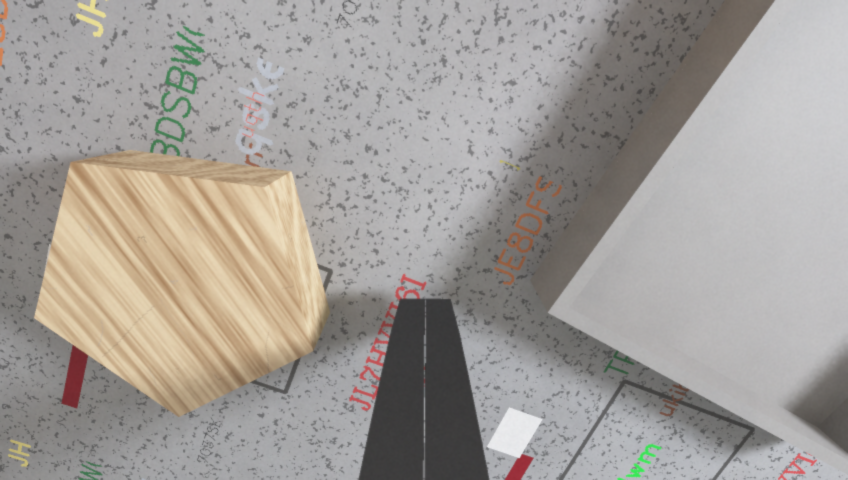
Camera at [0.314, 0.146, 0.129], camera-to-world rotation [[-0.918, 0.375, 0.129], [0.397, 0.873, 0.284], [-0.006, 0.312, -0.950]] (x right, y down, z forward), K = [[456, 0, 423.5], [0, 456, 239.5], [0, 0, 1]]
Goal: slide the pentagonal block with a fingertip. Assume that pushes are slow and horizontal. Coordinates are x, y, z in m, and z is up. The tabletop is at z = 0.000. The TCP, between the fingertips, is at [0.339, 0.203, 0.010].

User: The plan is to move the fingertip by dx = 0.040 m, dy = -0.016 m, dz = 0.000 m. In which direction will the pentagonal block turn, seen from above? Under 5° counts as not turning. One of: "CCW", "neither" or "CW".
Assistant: CW
